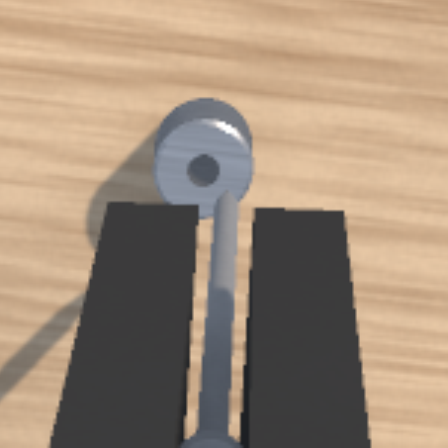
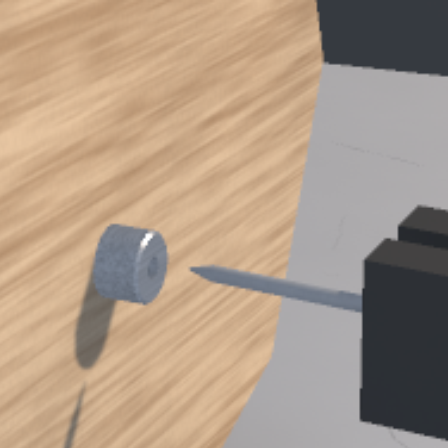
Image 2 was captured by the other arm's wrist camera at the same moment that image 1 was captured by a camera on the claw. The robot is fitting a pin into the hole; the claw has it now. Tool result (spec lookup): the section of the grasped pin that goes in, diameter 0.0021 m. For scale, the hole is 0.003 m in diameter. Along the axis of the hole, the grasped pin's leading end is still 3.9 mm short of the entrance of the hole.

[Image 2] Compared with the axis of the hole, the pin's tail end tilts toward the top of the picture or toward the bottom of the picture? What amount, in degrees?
down, 1°
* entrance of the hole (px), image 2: (153, 268)
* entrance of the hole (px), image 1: (203, 170)
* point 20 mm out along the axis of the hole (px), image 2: (303, 295)
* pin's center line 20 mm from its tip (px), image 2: (337, 298)
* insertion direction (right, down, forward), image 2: [-0.93, -0.21, 0.29]
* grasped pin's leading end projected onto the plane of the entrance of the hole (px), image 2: (160, 263)
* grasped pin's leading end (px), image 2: (189, 268)
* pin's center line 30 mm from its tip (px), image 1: (216, 367)
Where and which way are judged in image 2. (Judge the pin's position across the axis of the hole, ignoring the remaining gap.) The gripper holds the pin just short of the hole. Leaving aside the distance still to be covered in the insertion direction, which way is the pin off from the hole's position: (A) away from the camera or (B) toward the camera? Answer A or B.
A
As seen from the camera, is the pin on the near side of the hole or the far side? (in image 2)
far
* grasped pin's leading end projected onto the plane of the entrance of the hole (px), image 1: (226, 174)
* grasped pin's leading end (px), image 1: (227, 191)
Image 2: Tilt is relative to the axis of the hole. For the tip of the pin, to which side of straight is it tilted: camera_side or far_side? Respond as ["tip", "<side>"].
["tip", "far_side"]
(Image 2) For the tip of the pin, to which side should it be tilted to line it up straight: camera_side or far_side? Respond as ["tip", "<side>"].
["tip", "camera_side"]
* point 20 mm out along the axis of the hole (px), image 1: (203, 270)
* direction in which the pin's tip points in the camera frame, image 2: [-0.92, -0.23, 0.32]
